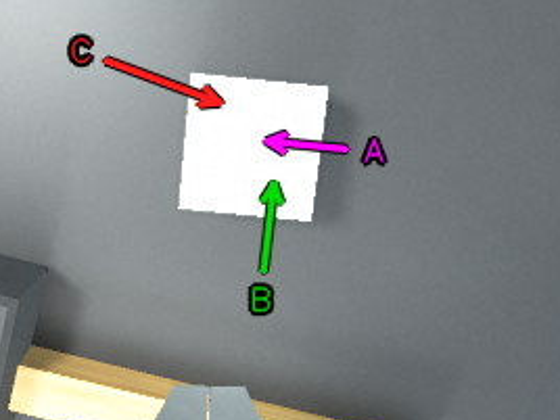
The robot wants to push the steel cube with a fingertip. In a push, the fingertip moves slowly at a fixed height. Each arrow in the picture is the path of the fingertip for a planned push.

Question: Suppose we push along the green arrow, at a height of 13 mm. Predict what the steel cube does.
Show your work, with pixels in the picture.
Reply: The push goes from [263, 270] to [273, 184].
In the picture, it goes mostly up.
The center of mass is at [249, 142].
The push's line passes right of the center of mass.
Pushing up, right of the center of mass, turns it counterclockwise.
Answer: It slides, and turns counterclockwise by about 5° (seen from above).
